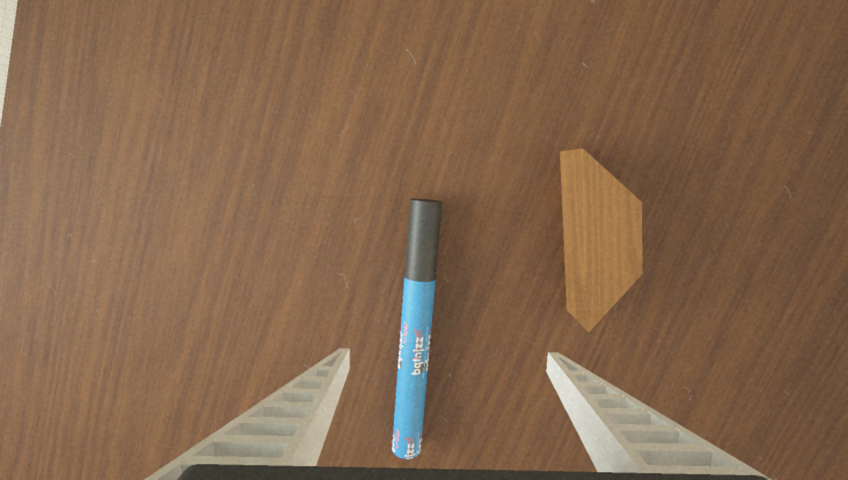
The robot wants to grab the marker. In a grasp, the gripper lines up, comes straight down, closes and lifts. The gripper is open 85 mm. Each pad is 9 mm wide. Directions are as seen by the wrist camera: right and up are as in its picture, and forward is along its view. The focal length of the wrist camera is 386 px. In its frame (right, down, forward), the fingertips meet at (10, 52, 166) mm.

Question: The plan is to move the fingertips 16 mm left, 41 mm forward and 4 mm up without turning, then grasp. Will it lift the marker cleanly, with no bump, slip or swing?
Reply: Yes.

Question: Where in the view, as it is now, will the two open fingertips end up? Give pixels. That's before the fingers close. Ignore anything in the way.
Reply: (335, 327) and (493, 330)
